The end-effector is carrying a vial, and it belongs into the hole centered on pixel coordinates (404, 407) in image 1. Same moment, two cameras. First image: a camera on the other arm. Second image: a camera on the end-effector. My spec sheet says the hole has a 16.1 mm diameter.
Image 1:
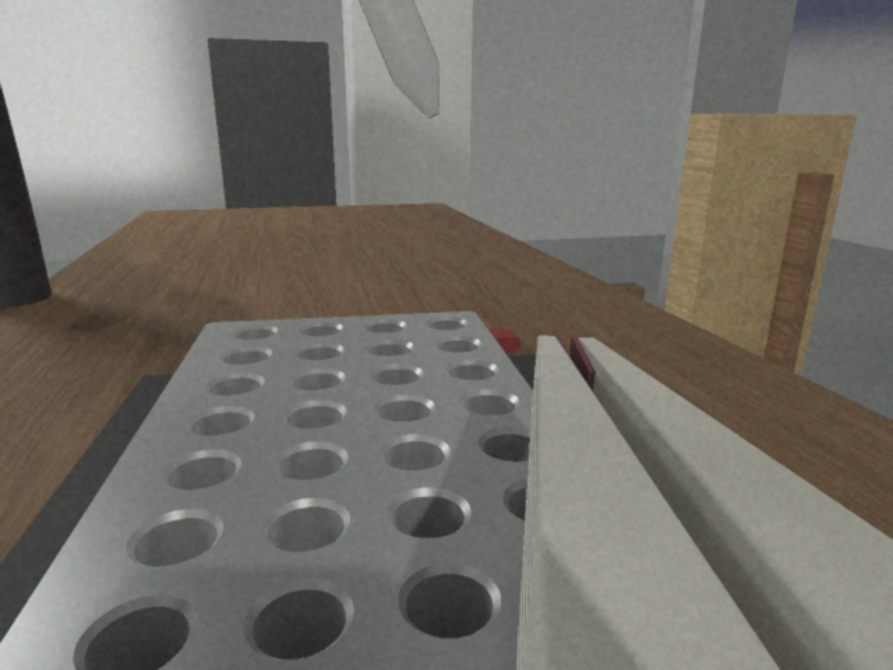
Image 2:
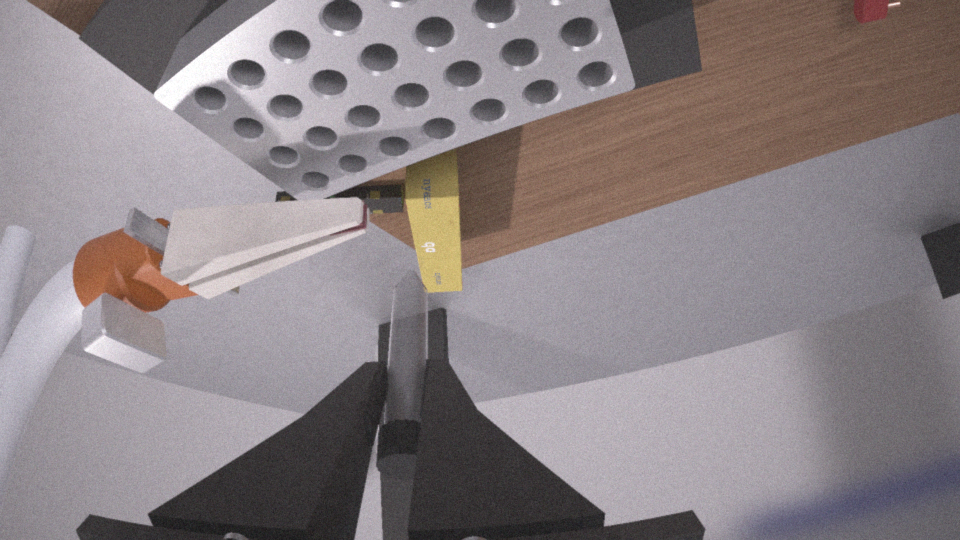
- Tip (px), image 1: (434, 115)
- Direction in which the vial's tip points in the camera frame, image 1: [0.40, 0.90, 0.18]
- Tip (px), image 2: (411, 273)
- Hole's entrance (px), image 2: (411, 97)
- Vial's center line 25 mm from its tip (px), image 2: (409, 319)
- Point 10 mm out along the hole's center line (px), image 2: (411, 113)
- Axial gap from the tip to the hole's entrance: 83.6 mm
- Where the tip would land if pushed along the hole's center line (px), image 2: (412, 112)
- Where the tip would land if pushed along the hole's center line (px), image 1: (434, 412)
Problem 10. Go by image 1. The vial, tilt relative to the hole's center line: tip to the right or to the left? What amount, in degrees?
Right, 23 degrees
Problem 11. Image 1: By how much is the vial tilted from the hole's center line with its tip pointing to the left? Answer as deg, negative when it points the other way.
-23
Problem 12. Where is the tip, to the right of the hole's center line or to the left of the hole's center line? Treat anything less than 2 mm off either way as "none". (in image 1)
Right
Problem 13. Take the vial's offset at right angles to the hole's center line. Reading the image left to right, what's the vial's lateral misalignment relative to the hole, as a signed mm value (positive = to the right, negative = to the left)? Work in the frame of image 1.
+9.0 mm
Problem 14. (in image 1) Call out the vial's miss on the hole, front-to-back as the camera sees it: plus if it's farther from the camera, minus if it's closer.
-3.5 mm
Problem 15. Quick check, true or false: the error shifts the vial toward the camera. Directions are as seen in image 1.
True
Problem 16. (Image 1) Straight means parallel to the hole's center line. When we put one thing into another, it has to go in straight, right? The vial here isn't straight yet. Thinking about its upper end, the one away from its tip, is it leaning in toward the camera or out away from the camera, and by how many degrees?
Out away from the camera, 9 degrees.
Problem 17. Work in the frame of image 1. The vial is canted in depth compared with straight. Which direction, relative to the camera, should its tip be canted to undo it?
Away from the camera
